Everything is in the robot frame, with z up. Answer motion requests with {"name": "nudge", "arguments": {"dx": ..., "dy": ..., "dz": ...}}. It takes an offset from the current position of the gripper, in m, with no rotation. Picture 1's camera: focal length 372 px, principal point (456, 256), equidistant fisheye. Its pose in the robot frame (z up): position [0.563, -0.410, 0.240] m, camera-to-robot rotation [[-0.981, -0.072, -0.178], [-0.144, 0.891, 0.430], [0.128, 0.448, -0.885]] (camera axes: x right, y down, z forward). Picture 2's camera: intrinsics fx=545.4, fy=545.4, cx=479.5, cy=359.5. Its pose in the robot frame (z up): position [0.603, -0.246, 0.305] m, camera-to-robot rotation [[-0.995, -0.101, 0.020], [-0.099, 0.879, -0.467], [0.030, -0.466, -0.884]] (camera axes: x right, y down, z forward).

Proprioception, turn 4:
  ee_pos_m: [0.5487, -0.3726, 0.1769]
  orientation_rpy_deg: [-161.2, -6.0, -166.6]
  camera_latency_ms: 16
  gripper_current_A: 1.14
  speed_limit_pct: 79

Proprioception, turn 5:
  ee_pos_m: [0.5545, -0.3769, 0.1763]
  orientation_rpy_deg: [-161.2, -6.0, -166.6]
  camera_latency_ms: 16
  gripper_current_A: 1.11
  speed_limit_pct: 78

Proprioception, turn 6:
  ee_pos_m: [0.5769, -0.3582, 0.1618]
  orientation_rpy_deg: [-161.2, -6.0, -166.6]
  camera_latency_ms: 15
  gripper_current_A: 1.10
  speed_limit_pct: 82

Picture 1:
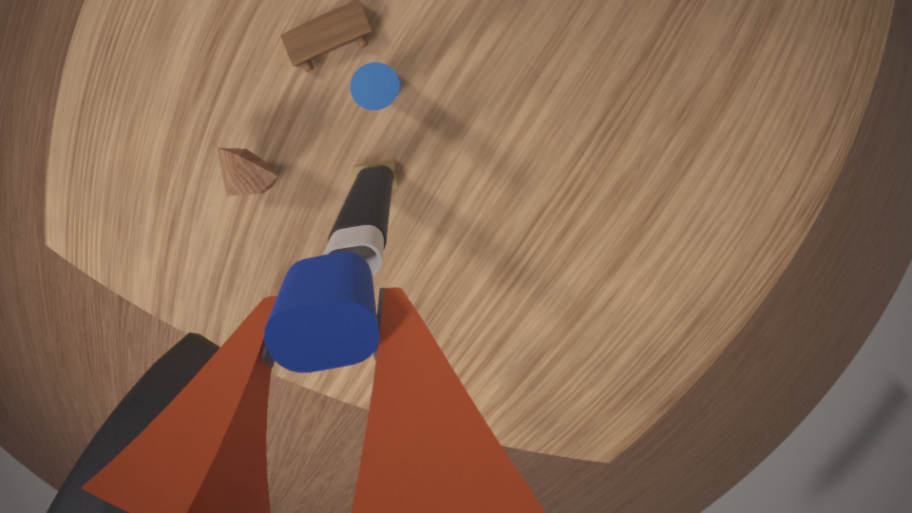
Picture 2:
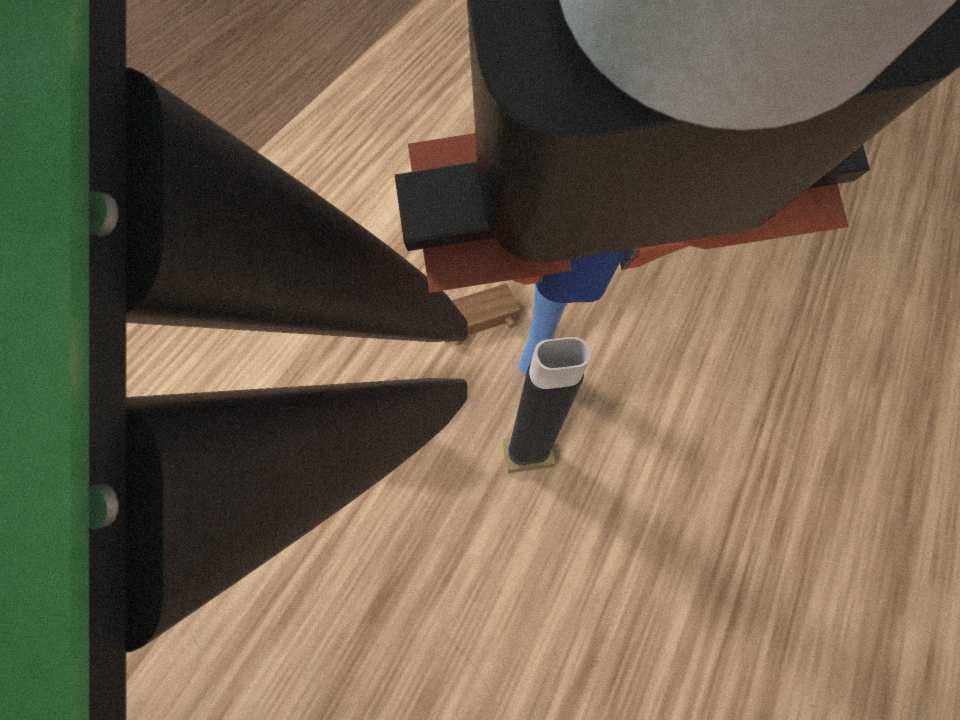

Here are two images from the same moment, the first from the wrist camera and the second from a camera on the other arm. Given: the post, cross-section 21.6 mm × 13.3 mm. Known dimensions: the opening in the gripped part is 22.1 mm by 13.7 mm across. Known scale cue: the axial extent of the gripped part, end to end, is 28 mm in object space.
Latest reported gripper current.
1.10 A
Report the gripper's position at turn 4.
[0.5487, -0.3726, 0.1769]
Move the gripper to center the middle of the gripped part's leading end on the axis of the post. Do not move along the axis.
{"name": "nudge", "arguments": {"dx": -0.0028, "dy": 0.0096, "dz": 0.0000}}
